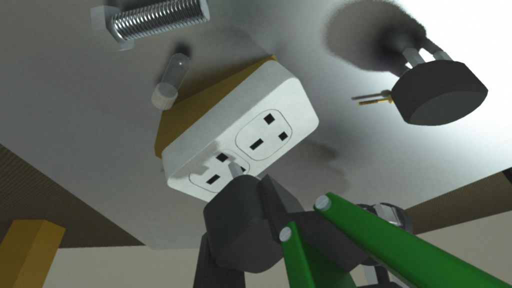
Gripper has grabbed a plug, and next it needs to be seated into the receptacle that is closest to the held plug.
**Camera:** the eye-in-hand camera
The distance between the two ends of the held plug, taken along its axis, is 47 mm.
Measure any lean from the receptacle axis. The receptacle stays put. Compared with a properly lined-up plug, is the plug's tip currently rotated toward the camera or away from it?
The tip is rotated 10.0° away from the camera.
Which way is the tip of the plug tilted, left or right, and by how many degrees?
Right, 2.2 degrees
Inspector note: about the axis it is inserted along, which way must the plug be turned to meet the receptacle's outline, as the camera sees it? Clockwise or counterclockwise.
clockwise
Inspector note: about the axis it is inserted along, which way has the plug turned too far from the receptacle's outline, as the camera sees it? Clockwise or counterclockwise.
counterclockwise
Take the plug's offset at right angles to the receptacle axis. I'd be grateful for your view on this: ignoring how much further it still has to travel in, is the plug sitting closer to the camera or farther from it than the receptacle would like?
closer
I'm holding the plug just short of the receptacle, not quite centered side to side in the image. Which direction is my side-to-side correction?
Leftward.
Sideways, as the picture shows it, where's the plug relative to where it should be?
Too far right
